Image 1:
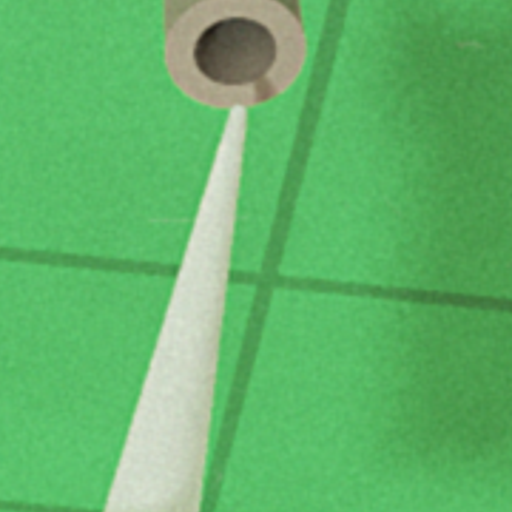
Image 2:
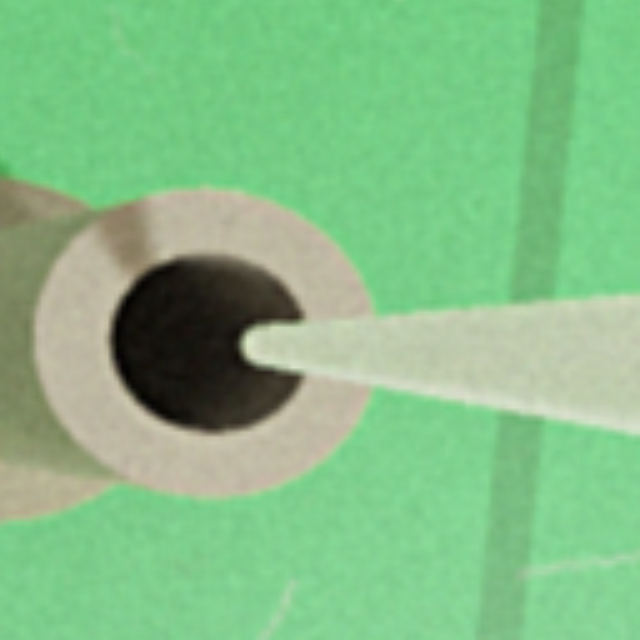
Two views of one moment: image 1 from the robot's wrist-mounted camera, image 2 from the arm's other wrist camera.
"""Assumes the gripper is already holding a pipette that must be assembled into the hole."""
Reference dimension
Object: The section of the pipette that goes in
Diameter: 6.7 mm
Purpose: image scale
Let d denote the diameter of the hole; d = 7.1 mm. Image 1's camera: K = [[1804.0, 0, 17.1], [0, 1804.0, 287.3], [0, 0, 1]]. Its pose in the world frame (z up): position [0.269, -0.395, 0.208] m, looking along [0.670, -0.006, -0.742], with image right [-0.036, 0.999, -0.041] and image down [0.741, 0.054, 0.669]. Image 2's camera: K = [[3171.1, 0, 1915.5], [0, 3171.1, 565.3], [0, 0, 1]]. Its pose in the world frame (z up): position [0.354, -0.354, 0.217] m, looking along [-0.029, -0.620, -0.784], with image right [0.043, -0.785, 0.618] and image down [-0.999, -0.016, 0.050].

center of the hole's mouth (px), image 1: (235, 51)
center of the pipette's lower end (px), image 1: (239, 112)
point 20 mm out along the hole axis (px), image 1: (247, 200)
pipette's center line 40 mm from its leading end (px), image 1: (163, 459)
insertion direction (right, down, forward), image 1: [0.04, -0.67, 0.74]
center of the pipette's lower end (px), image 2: (262, 345)
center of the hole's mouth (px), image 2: (211, 343)
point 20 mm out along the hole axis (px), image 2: (327, 340)
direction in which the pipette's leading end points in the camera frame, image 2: [-0.75, -0.07, 0.66]
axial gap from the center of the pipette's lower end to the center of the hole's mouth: 8.8 mm
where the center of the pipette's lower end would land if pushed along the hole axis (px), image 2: (215, 346)
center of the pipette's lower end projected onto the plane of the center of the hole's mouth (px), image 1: (233, 50)
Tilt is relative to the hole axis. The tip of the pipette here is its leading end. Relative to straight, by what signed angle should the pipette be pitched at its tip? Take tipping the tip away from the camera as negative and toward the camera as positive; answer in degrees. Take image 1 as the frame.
+3°
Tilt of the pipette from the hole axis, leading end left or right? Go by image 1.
right
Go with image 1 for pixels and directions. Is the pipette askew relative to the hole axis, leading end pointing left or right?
right
